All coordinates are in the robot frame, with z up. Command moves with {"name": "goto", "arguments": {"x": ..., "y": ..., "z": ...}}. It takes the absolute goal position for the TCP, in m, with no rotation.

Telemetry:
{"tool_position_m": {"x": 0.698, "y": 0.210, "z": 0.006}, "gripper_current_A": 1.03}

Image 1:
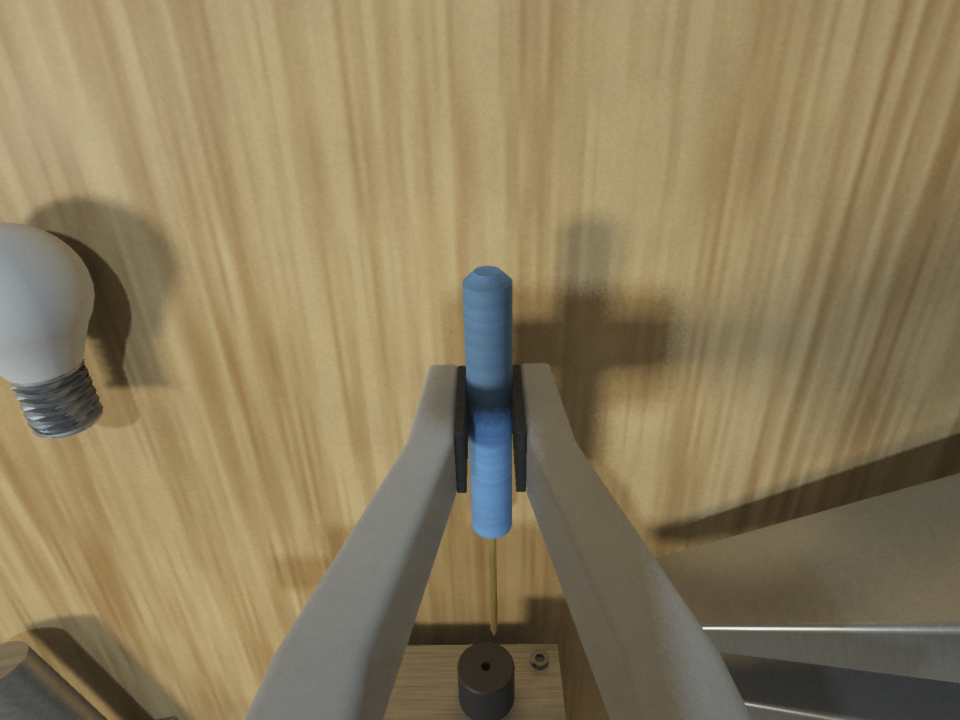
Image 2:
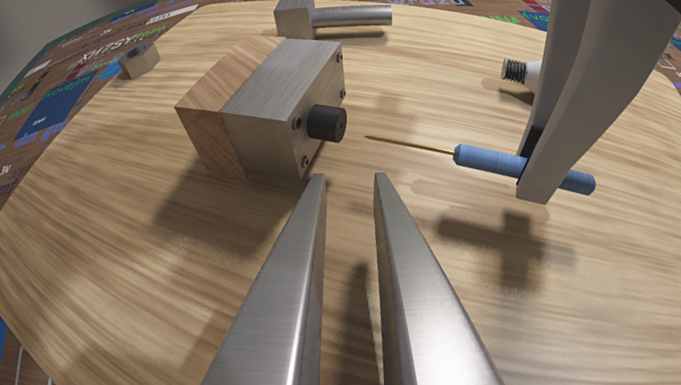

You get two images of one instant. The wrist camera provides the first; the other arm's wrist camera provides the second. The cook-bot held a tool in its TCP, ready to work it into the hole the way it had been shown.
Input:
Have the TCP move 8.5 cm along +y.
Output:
{"name": "goto", "arguments": {"x": 0.698, "y": 0.295, "z": 0.006}}
